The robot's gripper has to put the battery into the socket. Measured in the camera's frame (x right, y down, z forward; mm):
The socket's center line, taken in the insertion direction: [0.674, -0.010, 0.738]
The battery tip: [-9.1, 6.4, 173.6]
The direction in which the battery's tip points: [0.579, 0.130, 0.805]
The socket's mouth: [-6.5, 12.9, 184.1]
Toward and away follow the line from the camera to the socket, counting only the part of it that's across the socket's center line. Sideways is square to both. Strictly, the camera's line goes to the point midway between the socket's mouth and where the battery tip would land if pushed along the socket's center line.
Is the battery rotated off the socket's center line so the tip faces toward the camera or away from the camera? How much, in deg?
Away, 7°
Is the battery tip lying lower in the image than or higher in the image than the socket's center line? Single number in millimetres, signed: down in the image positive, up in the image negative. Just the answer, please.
-6.1
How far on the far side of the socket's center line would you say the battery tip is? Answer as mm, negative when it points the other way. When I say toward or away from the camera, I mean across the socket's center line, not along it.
-5.7
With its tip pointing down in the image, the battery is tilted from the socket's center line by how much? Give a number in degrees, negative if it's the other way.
7
